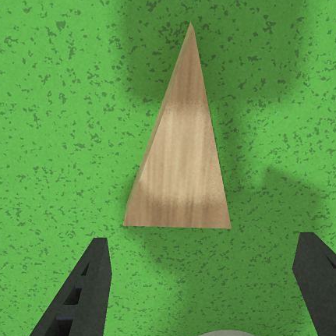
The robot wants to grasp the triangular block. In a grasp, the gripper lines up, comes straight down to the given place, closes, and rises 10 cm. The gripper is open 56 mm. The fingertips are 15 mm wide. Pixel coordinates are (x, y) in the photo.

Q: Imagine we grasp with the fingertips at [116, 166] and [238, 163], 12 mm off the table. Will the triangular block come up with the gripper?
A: Yes.
